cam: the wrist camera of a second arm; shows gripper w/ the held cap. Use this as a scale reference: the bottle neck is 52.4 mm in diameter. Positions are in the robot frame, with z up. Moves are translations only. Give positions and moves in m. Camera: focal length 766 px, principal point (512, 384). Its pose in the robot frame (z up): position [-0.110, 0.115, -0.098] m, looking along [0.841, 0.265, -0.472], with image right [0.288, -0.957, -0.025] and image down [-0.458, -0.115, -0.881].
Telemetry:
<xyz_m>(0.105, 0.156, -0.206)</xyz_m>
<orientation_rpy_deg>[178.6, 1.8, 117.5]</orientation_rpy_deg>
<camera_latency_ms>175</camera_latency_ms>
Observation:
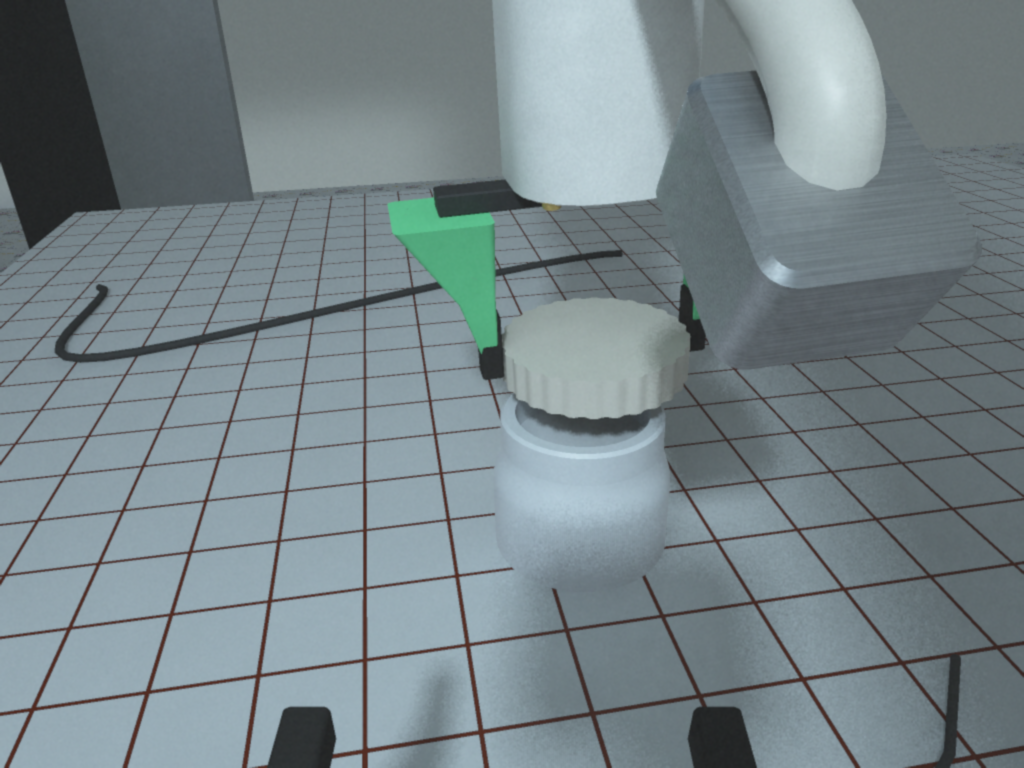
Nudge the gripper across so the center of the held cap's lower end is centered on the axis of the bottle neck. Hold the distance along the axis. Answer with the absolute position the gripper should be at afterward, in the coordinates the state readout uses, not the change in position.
(0.098, 0.158, -0.206)

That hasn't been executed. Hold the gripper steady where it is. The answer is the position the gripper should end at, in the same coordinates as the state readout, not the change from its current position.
(0.105, 0.156, -0.206)
